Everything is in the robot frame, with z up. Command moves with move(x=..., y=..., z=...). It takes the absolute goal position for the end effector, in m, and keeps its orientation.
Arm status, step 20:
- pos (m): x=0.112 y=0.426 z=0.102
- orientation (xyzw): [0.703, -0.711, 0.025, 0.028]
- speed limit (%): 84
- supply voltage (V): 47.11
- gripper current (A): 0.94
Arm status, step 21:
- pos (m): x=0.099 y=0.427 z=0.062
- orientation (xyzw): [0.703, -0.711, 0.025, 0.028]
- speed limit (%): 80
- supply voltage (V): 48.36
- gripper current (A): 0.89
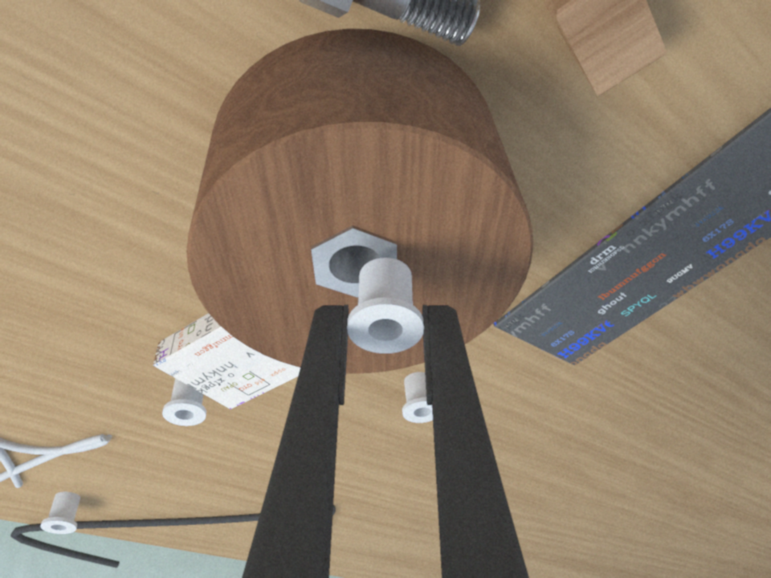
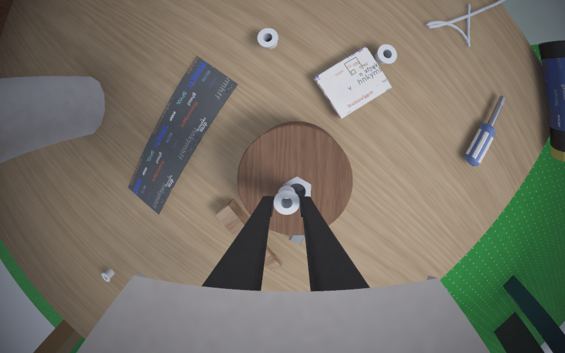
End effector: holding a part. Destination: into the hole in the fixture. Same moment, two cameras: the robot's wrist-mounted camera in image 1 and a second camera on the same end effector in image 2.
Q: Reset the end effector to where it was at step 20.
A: move(x=0.112, y=0.426, z=0.102)
